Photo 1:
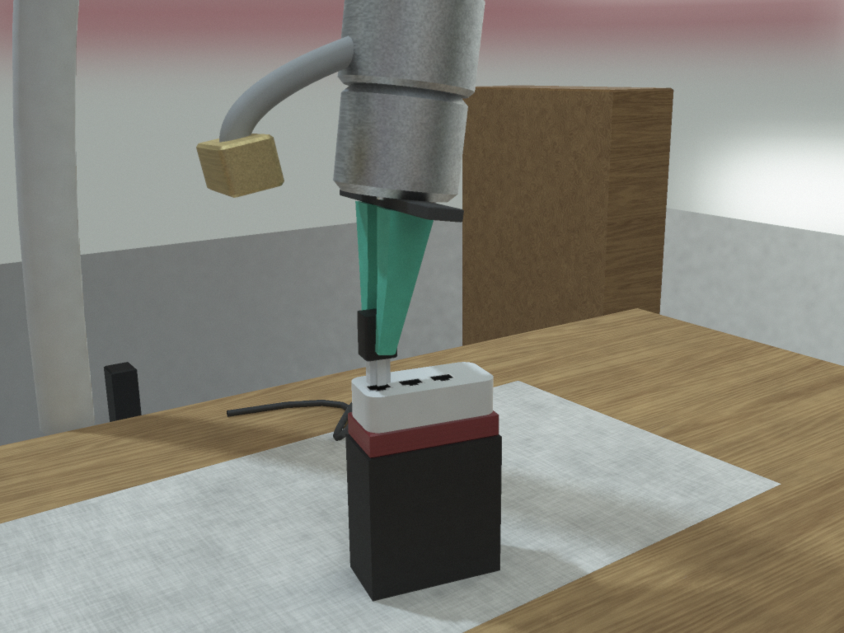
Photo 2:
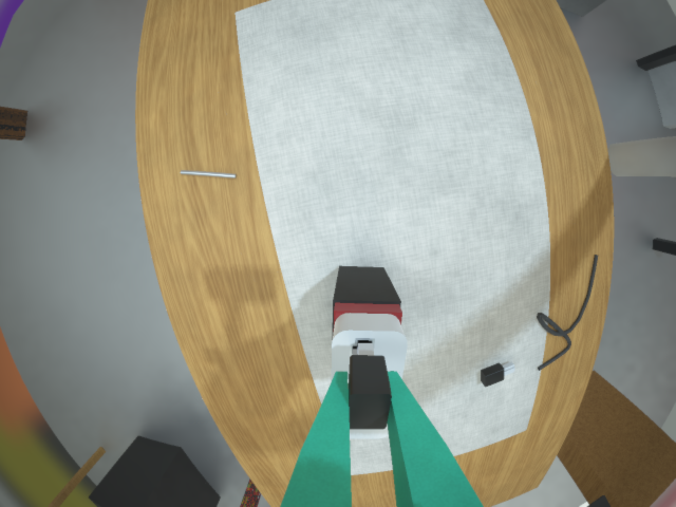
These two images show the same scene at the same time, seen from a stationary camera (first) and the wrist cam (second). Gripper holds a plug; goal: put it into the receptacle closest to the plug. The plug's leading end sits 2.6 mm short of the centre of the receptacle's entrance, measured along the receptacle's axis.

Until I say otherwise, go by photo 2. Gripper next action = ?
It's lined up and straight, so slide it straight in.
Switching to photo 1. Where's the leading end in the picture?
(378,382)
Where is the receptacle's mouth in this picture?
(378,386)
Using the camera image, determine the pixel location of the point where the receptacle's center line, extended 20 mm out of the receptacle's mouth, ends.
(377,351)
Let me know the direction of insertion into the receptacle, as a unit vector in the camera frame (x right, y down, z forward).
[0.01, 0.96, 0.27]
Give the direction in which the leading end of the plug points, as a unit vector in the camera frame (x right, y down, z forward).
[0.01, 0.96, 0.27]
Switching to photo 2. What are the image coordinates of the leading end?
(364,353)
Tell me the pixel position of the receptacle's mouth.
(364,351)
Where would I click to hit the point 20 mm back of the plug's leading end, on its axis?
(366,379)
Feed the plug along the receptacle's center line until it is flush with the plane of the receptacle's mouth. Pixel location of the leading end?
(364,350)
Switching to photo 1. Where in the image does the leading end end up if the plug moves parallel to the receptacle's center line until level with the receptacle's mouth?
(378,387)
